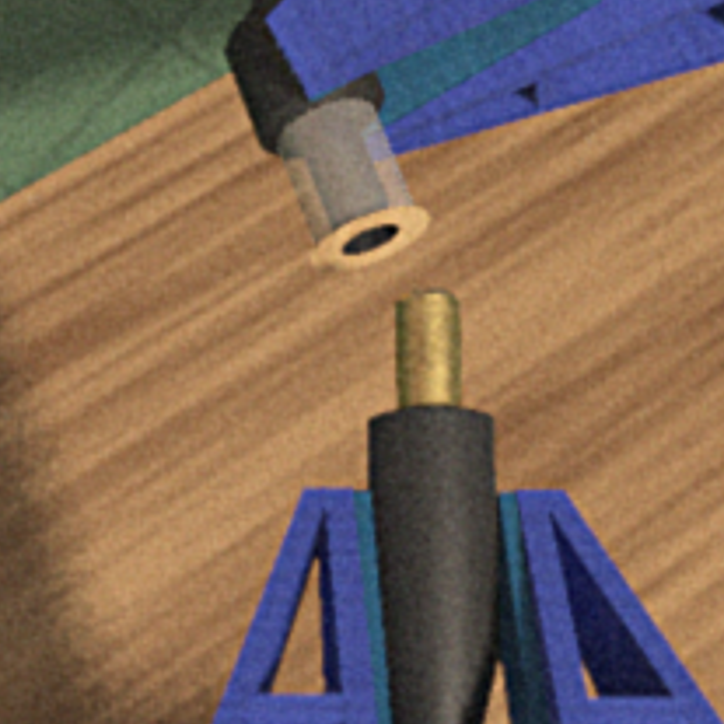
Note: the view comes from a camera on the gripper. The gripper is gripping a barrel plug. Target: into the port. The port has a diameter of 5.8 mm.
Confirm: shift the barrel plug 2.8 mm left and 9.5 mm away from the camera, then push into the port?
No. Tilt the barrel plug's rear end 20° right, pivoting on its tip. Then make that move, and slide it straight in.
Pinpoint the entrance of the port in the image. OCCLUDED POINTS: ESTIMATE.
[370, 239]
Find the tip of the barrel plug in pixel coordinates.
[427, 294]
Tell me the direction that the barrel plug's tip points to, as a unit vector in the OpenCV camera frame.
[0.01, -0.98, 0.19]
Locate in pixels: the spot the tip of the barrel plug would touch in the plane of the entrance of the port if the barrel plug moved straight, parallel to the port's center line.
[384, 190]
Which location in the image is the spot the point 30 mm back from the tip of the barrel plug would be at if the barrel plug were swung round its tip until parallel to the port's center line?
[561, 624]
